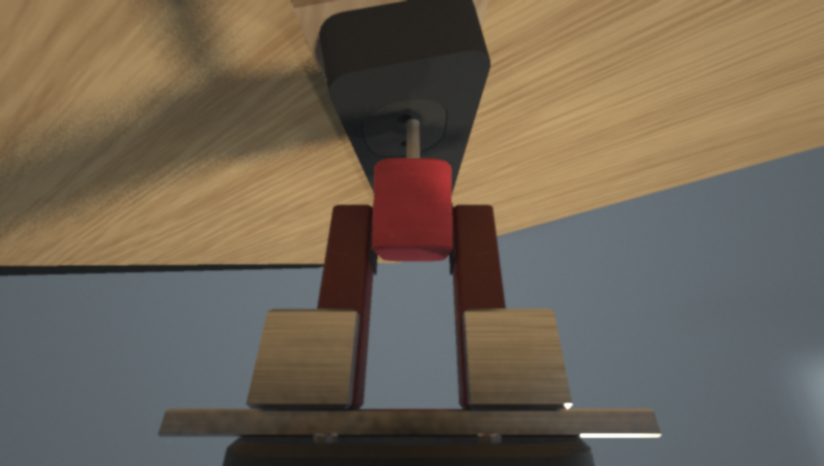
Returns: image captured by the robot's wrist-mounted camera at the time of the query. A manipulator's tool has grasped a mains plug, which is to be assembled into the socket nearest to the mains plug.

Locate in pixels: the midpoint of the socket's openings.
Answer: (405, 132)
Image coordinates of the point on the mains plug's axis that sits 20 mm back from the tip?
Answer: (413, 185)
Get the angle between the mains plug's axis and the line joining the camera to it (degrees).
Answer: 61
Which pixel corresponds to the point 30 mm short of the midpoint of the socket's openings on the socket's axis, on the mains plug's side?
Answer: (421, 203)
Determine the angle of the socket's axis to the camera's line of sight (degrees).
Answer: 61
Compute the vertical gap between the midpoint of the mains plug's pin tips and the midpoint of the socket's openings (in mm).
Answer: 5.0
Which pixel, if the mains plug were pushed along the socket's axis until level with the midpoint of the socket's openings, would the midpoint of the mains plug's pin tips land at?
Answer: (411, 123)
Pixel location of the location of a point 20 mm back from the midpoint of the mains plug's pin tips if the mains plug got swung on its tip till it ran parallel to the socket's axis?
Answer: (424, 184)
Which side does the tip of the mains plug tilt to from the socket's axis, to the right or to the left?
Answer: right
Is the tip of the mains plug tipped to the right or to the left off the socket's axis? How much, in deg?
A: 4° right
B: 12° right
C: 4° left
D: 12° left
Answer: B
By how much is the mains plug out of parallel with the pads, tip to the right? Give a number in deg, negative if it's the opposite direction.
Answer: 0
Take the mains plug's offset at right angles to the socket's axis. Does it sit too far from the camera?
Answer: No.
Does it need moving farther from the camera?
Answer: Yes.
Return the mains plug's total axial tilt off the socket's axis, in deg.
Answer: 12
